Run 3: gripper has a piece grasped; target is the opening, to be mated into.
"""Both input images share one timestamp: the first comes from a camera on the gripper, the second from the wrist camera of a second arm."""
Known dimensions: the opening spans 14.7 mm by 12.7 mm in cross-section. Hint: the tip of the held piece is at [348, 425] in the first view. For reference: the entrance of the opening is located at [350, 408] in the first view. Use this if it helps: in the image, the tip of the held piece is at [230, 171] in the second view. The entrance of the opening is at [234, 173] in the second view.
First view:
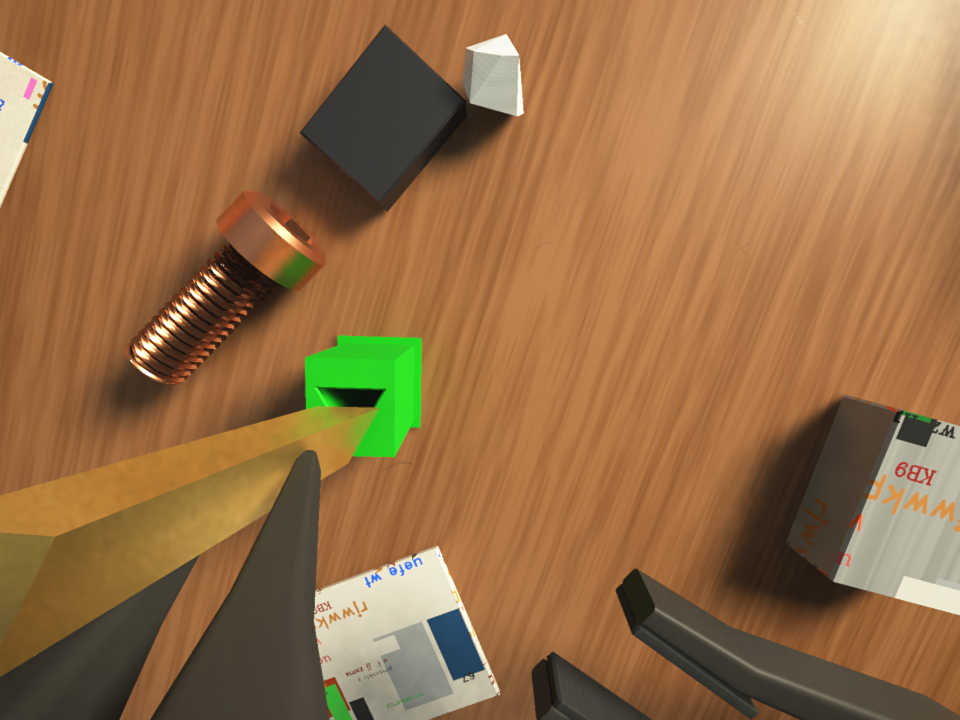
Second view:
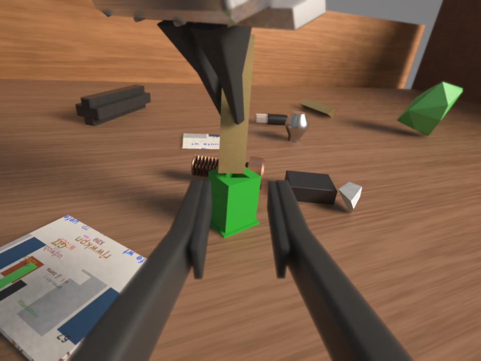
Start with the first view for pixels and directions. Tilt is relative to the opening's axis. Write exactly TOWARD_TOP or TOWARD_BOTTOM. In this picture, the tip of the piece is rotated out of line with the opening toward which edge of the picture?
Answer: TOWARD_BOTTOM
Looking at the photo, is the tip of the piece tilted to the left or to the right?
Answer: To the right.
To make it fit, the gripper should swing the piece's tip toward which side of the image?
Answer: Left
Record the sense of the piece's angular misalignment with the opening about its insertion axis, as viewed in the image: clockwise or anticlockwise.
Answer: anticlockwise
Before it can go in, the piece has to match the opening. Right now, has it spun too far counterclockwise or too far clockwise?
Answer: counterclockwise
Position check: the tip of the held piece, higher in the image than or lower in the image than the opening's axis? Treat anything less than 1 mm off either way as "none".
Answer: Lower
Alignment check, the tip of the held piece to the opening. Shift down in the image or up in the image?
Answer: Up
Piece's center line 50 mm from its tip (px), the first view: [161, 505]
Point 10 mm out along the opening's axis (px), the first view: [336, 420]
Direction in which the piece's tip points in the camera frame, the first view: [0.14, -0.04, 0.99]
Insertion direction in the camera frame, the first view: [0.00, -0.14, 0.99]
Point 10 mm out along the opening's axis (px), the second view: [236, 157]
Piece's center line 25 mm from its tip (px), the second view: [233, 124]
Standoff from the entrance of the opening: 3 mm
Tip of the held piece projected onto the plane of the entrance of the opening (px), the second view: [230, 175]
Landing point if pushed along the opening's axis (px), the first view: [351, 422]
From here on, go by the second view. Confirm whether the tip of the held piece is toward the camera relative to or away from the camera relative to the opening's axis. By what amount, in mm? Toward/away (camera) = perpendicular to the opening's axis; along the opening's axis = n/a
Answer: Toward, 2 mm
